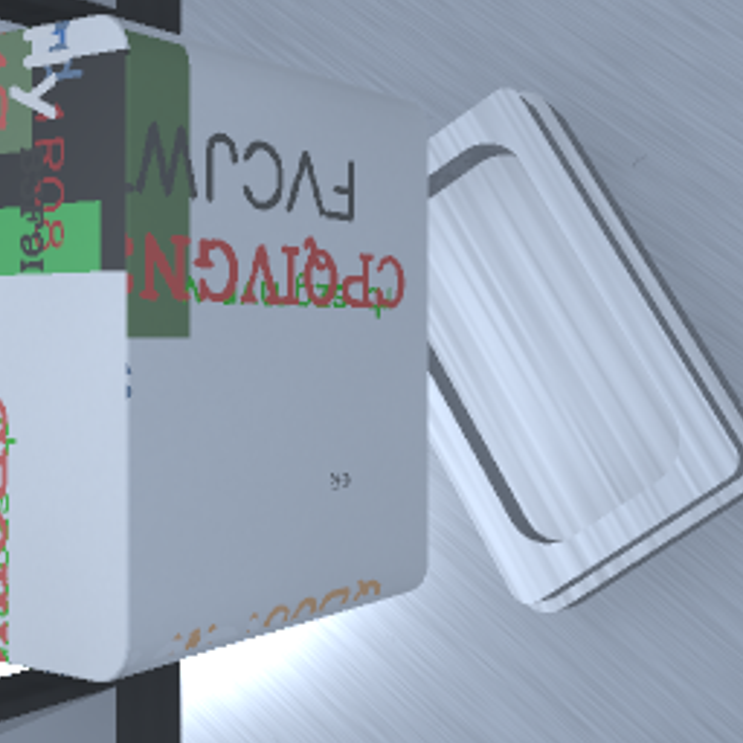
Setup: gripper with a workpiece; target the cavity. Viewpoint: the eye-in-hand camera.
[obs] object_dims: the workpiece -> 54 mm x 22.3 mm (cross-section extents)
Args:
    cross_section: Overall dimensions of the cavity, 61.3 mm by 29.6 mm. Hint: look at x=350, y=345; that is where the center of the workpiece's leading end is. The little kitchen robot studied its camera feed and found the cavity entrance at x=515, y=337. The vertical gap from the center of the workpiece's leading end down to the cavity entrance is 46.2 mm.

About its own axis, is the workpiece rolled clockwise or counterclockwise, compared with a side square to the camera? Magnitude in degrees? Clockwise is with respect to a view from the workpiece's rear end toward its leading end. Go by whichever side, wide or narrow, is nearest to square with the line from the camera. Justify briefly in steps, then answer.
Across its leading end, its midline runs from x=350, y=106 to x=350, y=585
Square to the camera, that would run from x=349, y=106 to x=352, y=585
So it's rolled about 0°
So: 0 degrees
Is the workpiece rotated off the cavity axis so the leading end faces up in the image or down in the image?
up
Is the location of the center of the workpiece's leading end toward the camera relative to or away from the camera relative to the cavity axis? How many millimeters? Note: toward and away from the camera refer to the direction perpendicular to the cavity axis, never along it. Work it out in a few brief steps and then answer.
Leading end at x=350, y=345, cavity at x=515, y=337
Gap along the axis ≈ 46.2 mm
Pushed straight in, it lands at x=515, y=383
Its miss has a component of 12.2 px toward the camera
Scale that way ≈ 6.05 px/mm
Offset = 12.2 / 6.05 = 2.0 mm
So: toward, 2.0 mm
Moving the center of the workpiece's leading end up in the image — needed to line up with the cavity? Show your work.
Leading end at x=350, y=345, cavity at x=515, y=337
Gap along the axis ≈ 46.2 mm
Pushed straight in, it lands at x=515, y=383
Its miss has a component of 44.5 px down in the image
Scale that way ≈ 6.57 px/mm
Offset = 44.5 / 6.57 = 6.8 mm
So: yes
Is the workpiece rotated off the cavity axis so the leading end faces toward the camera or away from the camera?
toward
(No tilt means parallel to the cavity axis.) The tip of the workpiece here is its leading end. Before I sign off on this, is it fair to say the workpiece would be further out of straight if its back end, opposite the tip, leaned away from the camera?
Yes
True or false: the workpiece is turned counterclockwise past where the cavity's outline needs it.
False
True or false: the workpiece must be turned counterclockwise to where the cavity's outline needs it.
True
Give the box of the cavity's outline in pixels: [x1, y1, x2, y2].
[351, 125, 697, 562]
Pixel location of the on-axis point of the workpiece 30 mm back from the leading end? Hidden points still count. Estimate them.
x=106, y=347
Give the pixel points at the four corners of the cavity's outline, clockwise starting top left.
x=351, y=230, x=499, y=125, x=697, y=455, x=533, y=562
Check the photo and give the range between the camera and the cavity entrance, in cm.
17.5 cm
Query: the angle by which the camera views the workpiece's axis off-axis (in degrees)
43 degrees
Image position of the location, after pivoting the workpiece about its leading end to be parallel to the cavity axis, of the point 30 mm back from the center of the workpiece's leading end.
x=163, y=303
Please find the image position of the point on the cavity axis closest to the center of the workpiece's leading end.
x=352, y=284
